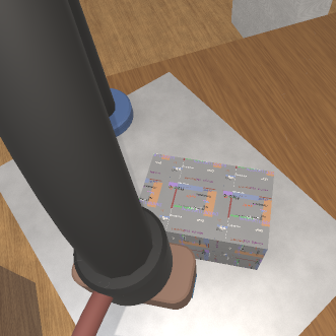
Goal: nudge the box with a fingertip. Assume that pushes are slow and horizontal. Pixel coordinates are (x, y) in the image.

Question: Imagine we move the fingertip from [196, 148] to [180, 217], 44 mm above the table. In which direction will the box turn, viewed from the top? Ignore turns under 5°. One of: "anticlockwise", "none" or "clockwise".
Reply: anticlockwise
